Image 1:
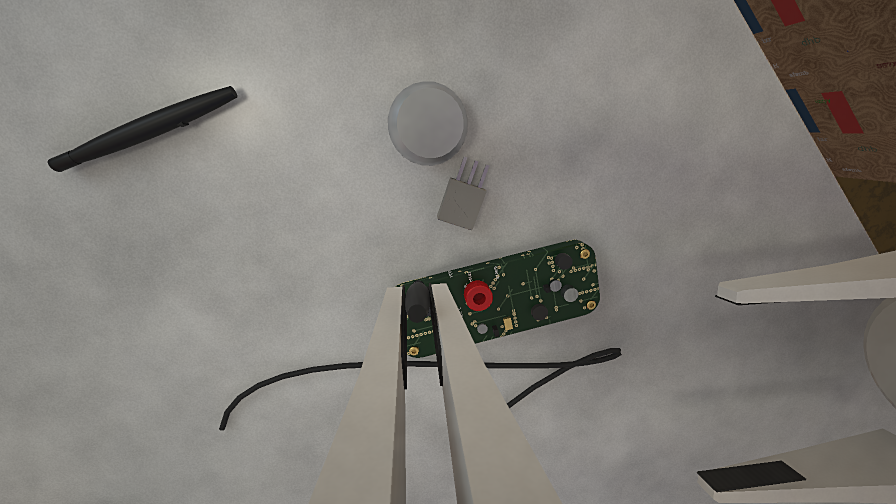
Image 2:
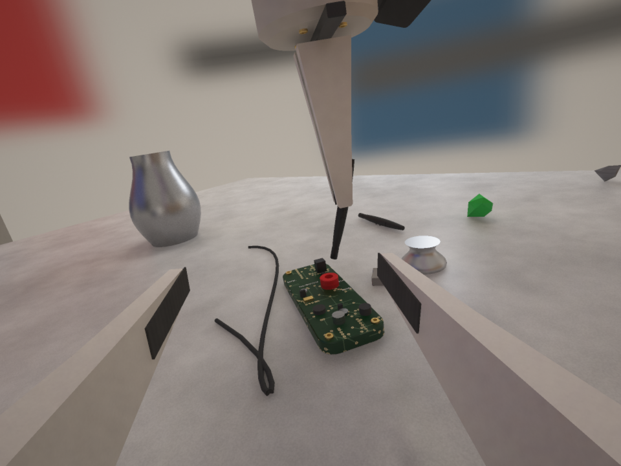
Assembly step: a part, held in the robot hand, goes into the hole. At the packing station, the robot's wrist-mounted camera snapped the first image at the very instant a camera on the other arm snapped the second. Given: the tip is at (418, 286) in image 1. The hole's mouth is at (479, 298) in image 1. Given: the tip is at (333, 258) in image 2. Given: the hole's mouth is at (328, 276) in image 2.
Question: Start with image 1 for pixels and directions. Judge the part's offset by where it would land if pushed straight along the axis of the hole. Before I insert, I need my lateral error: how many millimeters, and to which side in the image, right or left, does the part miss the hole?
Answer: 24.5 mm, left

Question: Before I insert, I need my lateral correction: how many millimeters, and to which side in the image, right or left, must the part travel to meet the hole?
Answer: 24.5 mm, right

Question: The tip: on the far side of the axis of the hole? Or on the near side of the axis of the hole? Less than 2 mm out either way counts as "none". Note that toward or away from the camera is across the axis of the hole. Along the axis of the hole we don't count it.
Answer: near side

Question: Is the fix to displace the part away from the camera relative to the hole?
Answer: Yes

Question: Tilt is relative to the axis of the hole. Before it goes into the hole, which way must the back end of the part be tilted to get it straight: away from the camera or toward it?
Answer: The back end must be tilted 17° away from the camera.

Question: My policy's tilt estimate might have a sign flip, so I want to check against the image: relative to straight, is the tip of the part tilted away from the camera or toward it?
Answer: The tip is tilted away from the camera.
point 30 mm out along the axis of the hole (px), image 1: (494, 332)
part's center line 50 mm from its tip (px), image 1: (417, 300)
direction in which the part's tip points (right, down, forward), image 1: [-0.07, 0.00, 1.00]
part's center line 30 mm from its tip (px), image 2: (340, 220)
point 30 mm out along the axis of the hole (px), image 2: (322, 234)
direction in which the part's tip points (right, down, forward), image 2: [-0.15, 0.95, 0.26]
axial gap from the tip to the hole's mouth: 0.9 mm
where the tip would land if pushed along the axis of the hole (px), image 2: (333, 259)
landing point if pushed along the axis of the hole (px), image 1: (418, 285)
